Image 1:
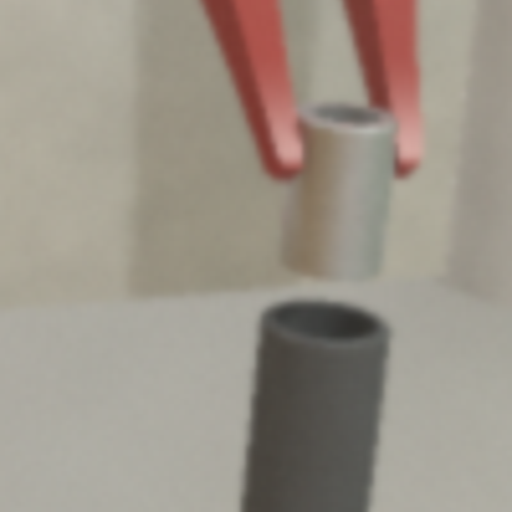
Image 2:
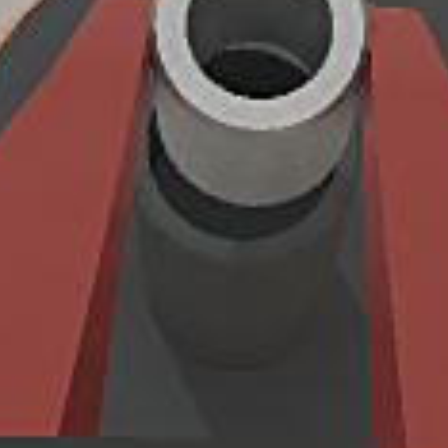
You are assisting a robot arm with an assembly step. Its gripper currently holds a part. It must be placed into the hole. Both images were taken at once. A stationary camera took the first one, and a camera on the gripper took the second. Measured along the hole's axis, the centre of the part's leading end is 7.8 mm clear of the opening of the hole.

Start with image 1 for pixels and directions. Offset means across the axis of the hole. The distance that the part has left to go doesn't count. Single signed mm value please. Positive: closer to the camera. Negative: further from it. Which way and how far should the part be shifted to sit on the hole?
-1
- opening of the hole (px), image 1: (325,321)
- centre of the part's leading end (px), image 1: (329,263)
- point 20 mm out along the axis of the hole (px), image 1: (343,166)
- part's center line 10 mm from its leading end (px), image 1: (338,186)
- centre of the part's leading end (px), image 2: (254,106)
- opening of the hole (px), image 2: (242,142)
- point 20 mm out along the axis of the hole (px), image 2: (246,66)
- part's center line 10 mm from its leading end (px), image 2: (257,66)
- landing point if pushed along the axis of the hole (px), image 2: (252,134)
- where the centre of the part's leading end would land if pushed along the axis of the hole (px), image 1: (323,323)

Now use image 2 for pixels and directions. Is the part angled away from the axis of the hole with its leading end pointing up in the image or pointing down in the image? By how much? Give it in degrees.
0.0 degrees
